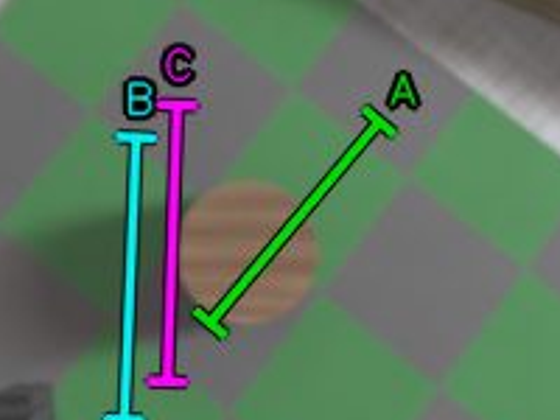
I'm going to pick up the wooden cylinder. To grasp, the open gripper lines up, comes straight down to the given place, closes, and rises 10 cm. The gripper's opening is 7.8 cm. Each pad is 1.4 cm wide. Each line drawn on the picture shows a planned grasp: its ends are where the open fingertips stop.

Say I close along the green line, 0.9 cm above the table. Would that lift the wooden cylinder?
Yes
